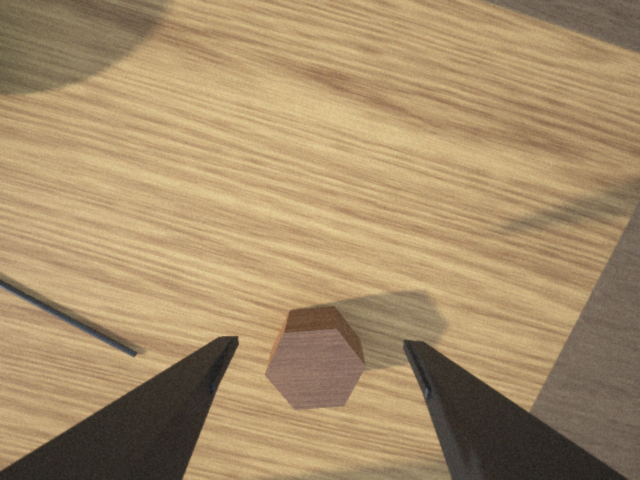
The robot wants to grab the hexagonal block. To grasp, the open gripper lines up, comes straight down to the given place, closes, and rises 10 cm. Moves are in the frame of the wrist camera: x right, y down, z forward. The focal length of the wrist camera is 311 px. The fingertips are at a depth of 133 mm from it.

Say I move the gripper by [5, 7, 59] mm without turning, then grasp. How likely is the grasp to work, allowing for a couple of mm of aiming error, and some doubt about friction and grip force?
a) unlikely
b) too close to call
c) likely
b
